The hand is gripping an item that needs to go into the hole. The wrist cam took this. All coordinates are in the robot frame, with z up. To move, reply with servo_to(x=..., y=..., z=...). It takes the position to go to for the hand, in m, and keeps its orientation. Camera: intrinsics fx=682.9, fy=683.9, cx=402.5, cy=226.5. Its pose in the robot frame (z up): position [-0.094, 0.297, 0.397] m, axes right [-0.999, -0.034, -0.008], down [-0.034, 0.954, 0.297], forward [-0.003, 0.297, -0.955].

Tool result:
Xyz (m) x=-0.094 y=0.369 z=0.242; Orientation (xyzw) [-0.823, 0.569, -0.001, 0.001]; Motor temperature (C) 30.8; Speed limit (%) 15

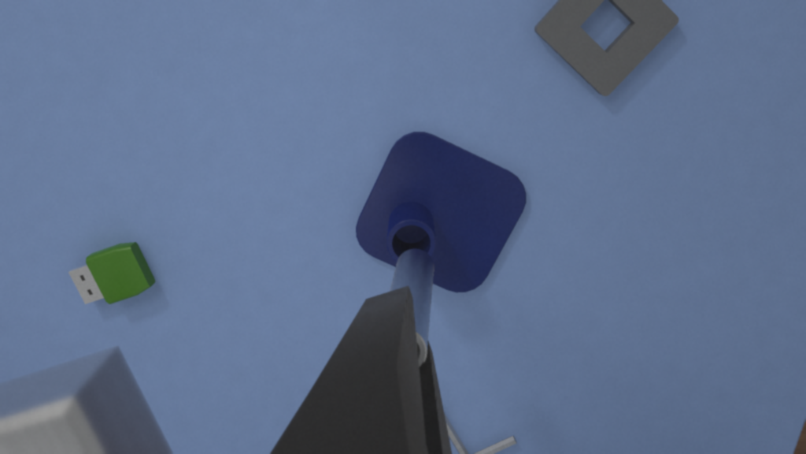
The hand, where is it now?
x=-0.094 y=0.369 z=0.242
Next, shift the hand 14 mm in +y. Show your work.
Now at x=-0.094 y=0.369 z=0.242
Move by x=0.000 y=0.014 z=0.000
x: -0.094 + 0.000 = -0.094
y: 0.369 + 0.014 = 0.383
z: 0.242 + 0.000 = 0.242
Answer: servo_to(x=-0.094, y=0.383, z=0.242)
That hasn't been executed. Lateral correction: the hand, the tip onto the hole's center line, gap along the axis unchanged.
servo_to(x=-0.093, y=0.369, z=0.242)
